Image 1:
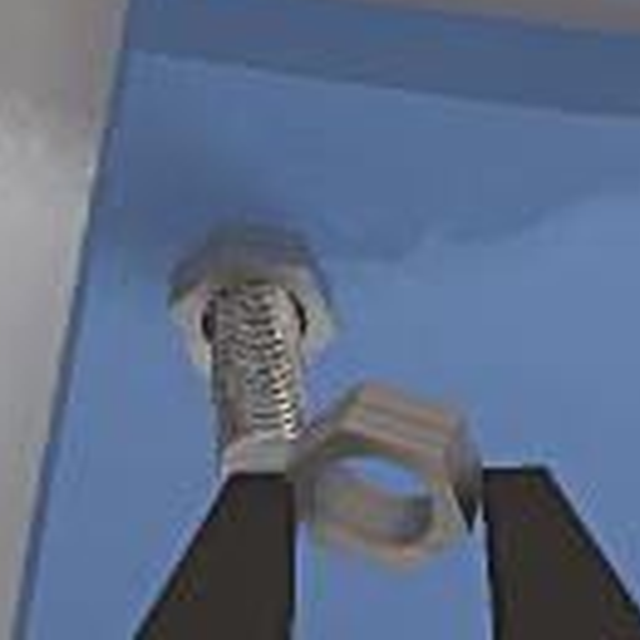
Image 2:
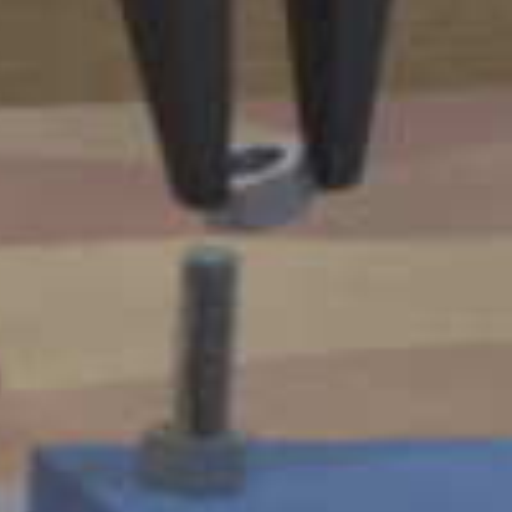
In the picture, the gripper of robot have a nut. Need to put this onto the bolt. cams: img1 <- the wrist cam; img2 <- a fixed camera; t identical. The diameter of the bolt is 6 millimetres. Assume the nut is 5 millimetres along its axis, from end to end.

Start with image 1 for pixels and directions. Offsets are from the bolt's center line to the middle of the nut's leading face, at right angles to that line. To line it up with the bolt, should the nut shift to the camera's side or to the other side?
the other side
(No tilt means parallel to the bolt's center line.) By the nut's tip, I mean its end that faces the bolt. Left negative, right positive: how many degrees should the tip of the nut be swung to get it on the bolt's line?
-21°
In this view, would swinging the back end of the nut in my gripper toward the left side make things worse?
Yes
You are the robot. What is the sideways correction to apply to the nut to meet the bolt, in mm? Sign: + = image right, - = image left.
-8 mm
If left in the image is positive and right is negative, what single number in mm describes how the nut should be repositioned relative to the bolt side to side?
+8 mm
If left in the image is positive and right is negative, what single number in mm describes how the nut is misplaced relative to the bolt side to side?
-8 mm
